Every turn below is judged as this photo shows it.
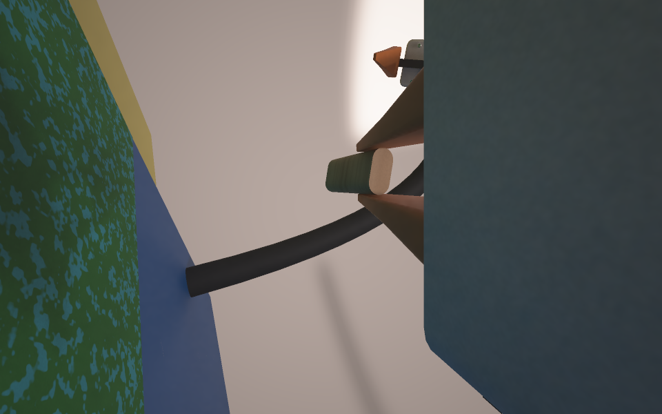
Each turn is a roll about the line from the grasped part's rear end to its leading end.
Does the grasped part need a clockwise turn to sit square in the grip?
no
